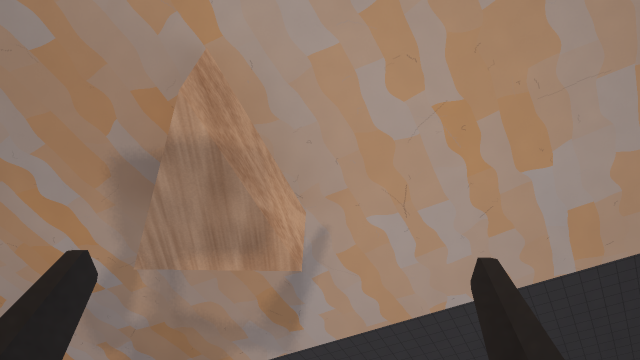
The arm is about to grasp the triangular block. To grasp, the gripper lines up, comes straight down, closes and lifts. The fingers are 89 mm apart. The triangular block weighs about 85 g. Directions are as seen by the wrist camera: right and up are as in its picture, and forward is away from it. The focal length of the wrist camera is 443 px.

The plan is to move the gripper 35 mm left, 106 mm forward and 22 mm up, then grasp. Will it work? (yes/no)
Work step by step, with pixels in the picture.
Open fingertips: (133, 173) and (321, 176)
Their height above the table: 10 mm
Way in: clear.
The fingers overlap it by 31 mm from their tips.
Width at the pads: 57 mm
Once gripped, the pads press on it about 25° from head-on.
Weight: about 85 g
Center of mass: (217, 191), 2 mm horizontally from the middle of where it's gripped
The pads can hold that.
Answer: yes

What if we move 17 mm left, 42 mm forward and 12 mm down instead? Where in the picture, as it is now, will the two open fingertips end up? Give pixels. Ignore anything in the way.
(105, 275) and (376, 280)

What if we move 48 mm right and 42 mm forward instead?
(304, 238) and (576, 243)

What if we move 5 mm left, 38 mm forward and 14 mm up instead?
(138, 195) and (415, 200)

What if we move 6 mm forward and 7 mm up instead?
(105, 230) and (465, 237)

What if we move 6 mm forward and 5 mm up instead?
(105, 238) and (466, 245)
